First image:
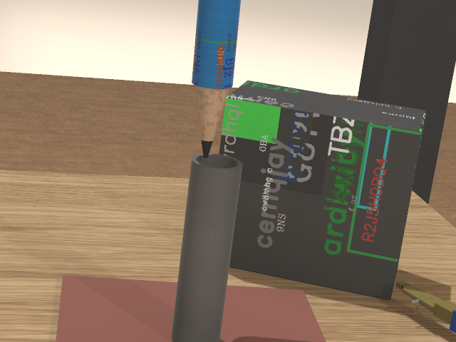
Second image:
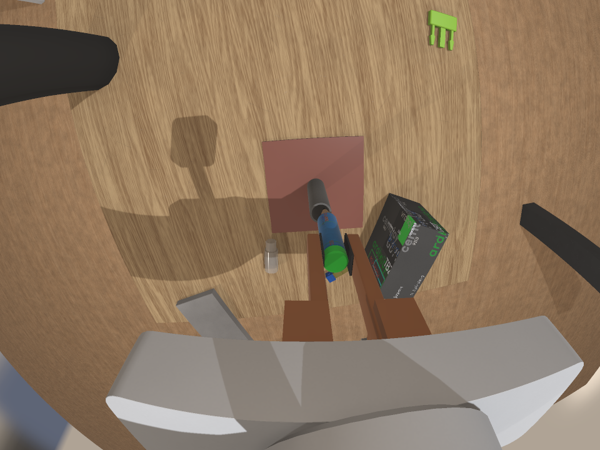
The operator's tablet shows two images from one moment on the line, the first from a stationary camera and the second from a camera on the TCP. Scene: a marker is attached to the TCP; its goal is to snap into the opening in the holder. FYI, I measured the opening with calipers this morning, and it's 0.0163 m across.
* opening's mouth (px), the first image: [217, 161]
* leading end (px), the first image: [205, 157]
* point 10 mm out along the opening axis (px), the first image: [220, 136]
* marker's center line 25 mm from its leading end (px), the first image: [211, 94]
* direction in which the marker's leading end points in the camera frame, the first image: [-0.09, 0.95, 0.31]
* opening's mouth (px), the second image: [320, 213]
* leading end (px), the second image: [324, 208]
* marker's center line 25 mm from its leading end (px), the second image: [326, 219]
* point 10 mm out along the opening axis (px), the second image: [321, 217]
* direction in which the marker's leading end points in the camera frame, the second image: [0.01, -0.41, 0.91]
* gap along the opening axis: 0.2 mm
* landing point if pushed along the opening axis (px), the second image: [324, 208]
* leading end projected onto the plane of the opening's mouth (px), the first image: [205, 157]
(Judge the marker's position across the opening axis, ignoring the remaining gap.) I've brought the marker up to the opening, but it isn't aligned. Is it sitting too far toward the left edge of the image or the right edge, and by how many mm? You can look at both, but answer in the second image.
The right edge, 3.8 mm
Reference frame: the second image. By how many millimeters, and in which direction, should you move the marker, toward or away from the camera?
3.6 mm away from the camera
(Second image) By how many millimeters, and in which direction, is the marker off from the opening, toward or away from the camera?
3.6 mm toward the camera
